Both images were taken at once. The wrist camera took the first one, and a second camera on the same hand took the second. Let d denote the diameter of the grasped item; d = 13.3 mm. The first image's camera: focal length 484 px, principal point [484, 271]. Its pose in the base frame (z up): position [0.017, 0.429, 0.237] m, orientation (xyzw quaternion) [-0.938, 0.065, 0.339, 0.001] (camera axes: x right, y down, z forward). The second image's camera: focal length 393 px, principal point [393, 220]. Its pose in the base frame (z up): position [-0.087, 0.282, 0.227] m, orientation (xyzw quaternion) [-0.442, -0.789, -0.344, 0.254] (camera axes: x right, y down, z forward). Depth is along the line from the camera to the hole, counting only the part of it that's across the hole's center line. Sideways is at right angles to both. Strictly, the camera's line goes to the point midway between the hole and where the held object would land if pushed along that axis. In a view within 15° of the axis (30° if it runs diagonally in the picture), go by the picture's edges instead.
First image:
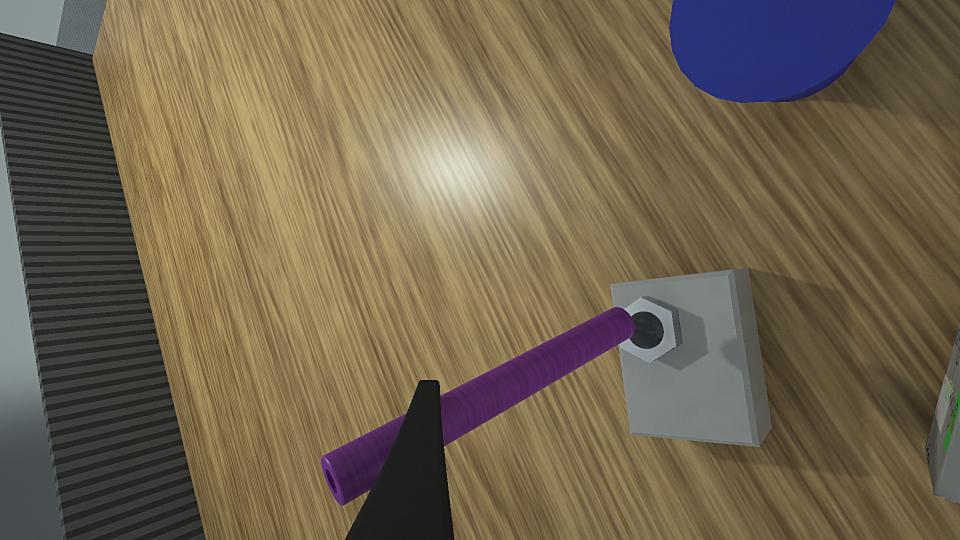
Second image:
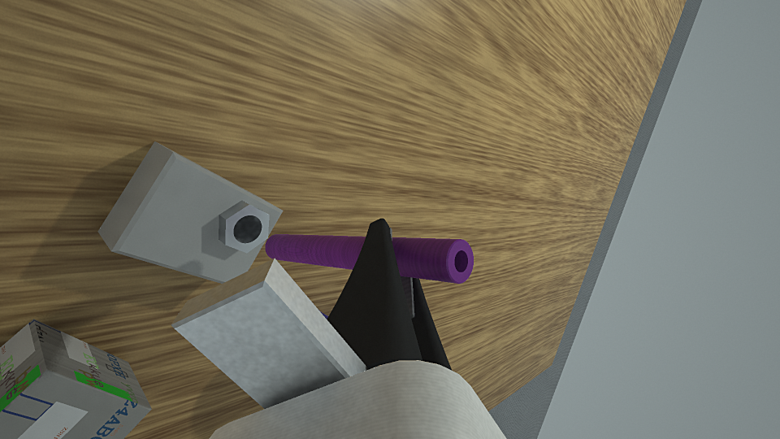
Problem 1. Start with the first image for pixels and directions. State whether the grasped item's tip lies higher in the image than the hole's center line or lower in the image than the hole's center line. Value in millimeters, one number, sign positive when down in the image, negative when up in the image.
-5.7
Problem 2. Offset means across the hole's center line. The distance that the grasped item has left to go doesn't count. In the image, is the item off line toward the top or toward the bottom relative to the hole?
Toward the top
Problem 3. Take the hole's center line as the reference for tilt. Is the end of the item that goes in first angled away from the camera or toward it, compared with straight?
toward
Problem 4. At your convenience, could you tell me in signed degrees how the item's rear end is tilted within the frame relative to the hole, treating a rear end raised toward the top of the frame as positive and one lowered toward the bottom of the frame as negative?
-7.9°
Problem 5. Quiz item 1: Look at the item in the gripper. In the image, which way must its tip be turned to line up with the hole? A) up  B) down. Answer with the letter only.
B
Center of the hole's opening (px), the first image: [644, 330]
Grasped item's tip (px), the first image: [620, 323]
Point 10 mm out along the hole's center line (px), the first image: [635, 333]
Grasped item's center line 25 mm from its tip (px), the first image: [577, 346]
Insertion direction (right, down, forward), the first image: [0.64, -0.04, 0.77]
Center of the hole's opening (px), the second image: [248, 229]
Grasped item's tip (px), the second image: [277, 246]
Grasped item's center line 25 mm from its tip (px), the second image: [302, 248]
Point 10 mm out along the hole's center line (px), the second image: [256, 235]
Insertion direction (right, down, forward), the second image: [-0.70, -0.32, 0.64]
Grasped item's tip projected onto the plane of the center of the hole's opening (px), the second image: [256, 232]
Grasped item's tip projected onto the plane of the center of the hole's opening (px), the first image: [642, 316]
